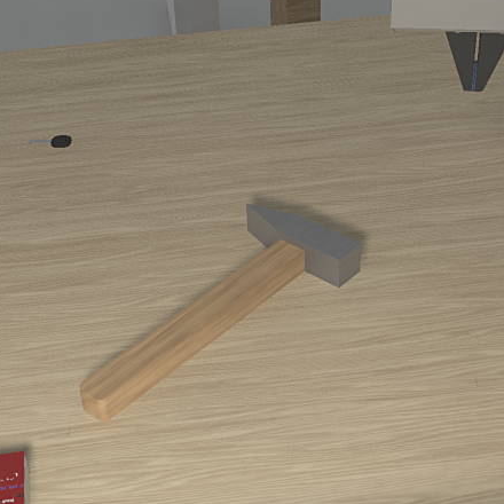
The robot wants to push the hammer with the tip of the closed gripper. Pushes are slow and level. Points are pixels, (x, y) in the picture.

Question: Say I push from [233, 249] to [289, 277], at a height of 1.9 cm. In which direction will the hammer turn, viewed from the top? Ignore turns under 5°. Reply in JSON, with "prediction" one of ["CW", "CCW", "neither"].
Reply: {"prediction": "CCW"}
